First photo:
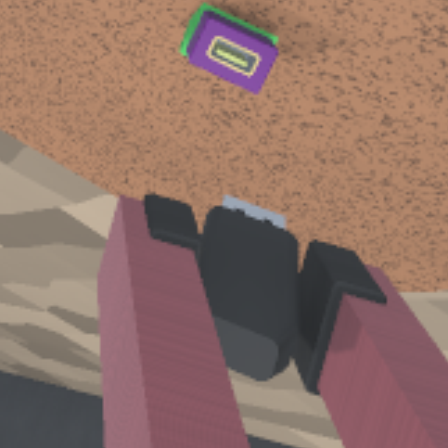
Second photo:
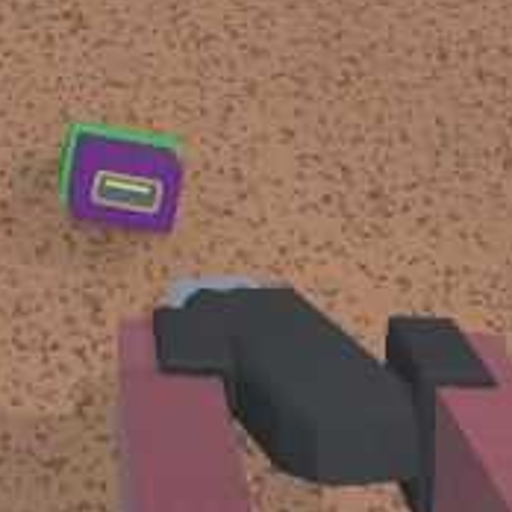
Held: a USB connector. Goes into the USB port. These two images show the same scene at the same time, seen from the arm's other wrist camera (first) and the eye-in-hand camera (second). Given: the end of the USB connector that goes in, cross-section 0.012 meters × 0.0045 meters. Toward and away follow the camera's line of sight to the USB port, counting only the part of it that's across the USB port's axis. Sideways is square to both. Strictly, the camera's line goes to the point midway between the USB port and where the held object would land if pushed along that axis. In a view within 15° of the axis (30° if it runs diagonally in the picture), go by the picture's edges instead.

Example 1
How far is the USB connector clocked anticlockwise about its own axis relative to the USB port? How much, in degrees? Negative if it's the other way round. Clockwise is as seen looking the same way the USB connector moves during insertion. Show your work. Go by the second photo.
Across its leading end, its midline runs from [210, 308] to [210, 276]
Matched to the USB port, that would run from [207, 308] to [212, 276]
So it's rolled about 10° anticlockwise
=> 10
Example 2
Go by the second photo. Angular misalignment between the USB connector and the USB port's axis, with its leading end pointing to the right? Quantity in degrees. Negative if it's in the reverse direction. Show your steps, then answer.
Leading end at [210, 292]
30 mm back along its center line: [295, 378]
If it were straight, that would be at [254, 390]
The difference has a component of 42.4 px to the right
At about 8.43 px/mm, that's 42.4 / 8.43 = 5.0 mm
Its tail end leans asin(5.0 / 30) = 10° that way, so its leading end points to the left
=> -10
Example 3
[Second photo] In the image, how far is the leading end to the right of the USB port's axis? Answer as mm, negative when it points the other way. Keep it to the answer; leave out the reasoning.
6.7
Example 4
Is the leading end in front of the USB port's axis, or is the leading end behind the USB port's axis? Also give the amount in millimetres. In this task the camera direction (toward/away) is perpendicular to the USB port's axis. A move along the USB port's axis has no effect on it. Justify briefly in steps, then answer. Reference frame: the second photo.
The second photo: leading end at [210, 292], USB port at [127, 191]
The first photo: leading end at [252, 215], USB port at [233, 56]
Let g be the gap along the axis, d the offset away from the second photo's camera, and s the offset to the right in the second photo
s ≈ 6.7 mm
In the second photo it looks 16.8 mm out along the axis: 0.31 g + 0.95 d - 0.04 s = 16.8
In the first photo it looks 29.2 mm out along the axis: 0.24 g - 0.93 d - 0.26 s = 29.2
Solving: g = 87.7 mm, d = -10.6 mm
=> In front, 10.6 mm
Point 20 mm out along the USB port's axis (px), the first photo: [241, 73]
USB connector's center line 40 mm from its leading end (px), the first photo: [238, 317]
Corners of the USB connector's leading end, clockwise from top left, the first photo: [225, 193], [286, 216], [279, 237], [219, 214]
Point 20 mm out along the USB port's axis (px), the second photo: [138, 222]
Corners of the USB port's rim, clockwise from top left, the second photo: [99, 174], [158, 184], [154, 209], [95, 198]
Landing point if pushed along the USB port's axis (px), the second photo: [138, 134]
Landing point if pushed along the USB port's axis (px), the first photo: [215, 93]
